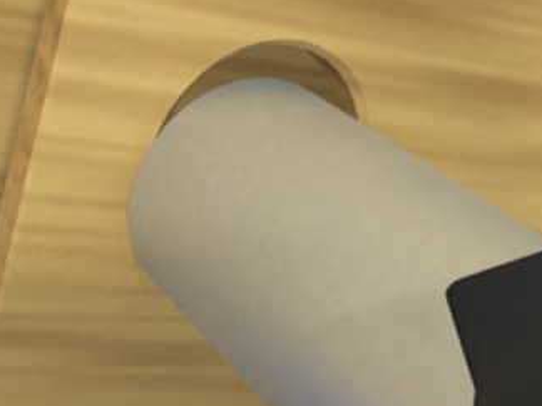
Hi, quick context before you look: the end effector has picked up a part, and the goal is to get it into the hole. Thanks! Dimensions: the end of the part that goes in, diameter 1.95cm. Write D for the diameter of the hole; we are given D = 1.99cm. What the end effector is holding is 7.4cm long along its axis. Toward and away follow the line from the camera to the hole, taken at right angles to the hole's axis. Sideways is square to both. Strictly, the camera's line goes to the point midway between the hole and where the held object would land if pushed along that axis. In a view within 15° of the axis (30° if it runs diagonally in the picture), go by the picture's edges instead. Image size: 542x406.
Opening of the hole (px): (262, 167)
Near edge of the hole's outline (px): (179, 108)
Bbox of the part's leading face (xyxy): [128, 77, 342, 300]
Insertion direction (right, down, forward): [-0.43, -0.40, 0.81]
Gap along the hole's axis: 0.6 mm
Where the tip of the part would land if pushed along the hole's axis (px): (235, 191)
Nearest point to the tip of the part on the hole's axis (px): (265, 169)
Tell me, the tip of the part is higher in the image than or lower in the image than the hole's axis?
Lower
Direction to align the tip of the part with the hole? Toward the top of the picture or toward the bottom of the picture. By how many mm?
Up, 2.8 mm
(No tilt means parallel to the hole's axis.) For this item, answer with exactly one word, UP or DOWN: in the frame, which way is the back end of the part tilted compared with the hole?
DOWN
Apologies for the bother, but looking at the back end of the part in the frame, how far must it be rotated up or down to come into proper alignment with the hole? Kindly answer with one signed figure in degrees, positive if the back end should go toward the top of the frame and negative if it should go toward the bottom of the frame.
+2°
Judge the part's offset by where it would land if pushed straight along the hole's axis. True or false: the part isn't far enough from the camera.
True
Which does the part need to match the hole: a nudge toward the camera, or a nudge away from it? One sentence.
It needs a nudge away from the camera.
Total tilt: 2°
